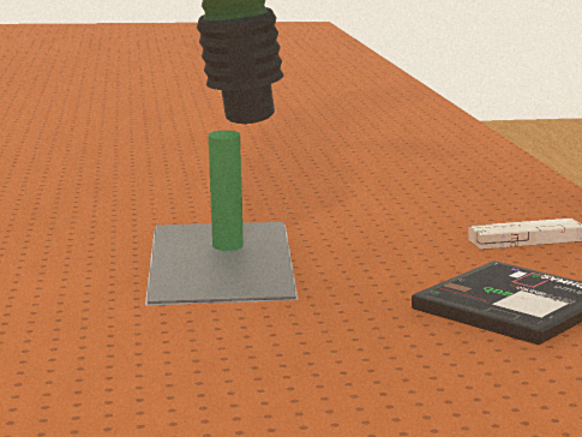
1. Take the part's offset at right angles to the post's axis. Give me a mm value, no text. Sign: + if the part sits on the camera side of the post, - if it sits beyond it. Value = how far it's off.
-7.9
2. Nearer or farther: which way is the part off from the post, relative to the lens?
Farther
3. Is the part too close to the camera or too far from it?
Too far
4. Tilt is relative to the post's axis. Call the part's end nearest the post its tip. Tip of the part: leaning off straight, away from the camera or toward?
Away
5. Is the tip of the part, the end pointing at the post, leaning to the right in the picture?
Yes
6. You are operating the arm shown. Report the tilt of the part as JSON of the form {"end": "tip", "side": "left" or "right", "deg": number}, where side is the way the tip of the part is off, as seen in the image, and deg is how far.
{"end": "tip", "side": "right", "deg": 6}
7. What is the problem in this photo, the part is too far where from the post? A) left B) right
B
